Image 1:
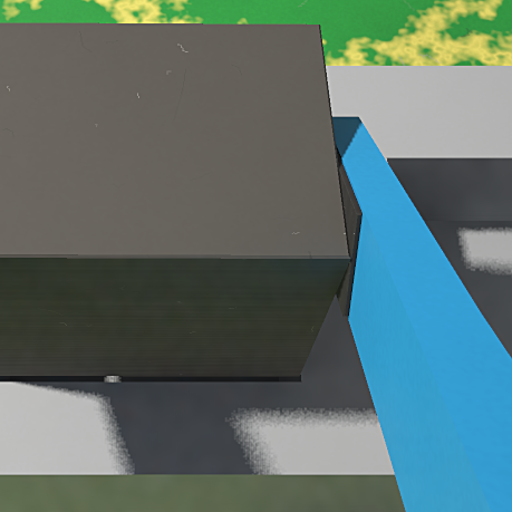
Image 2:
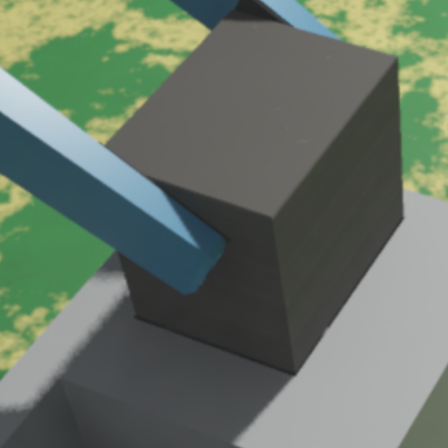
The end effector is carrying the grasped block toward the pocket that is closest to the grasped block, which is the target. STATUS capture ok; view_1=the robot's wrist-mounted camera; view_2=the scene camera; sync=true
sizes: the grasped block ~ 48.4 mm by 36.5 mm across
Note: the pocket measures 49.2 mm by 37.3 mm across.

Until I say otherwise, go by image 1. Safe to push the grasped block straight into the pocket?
Yes. It's lined up and straight, so push it straight in.
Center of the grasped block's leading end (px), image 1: (144, 271)
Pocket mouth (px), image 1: (144, 273)
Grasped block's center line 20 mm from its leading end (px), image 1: (145, 212)
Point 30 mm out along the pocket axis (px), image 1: (144, 180)
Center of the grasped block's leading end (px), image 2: (274, 264)
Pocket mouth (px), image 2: (274, 265)
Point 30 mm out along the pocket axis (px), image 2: (256, 153)
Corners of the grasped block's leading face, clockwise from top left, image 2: (256, 169), (404, 216), (295, 374), (136, 316)
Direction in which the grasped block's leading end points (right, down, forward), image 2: [0.01, 0.62, 0.79]
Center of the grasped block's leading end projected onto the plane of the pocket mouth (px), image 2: (274, 266)
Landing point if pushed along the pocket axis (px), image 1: (144, 272)
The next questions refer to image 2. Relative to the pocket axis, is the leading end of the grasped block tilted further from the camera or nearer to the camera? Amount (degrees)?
1° further
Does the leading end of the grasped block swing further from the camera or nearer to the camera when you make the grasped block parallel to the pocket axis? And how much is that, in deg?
1° nearer
